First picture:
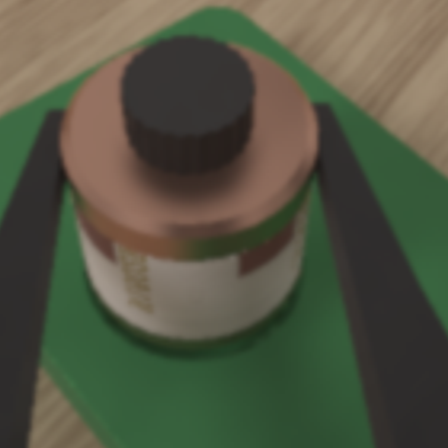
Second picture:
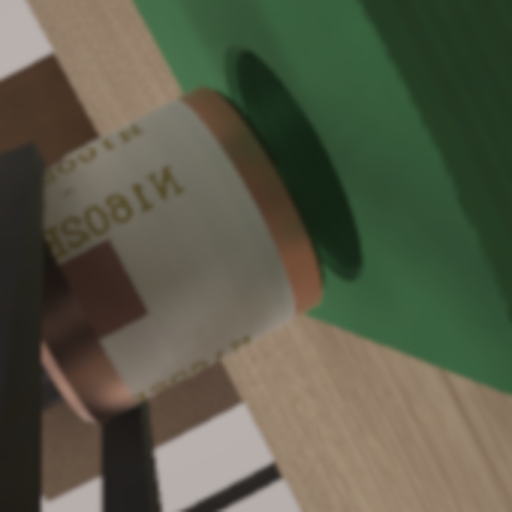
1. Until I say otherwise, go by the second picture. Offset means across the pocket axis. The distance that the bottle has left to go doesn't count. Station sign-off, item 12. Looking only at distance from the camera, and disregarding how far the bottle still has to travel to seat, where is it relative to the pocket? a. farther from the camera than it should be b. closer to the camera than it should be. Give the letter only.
b

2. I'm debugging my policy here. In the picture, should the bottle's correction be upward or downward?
Upward
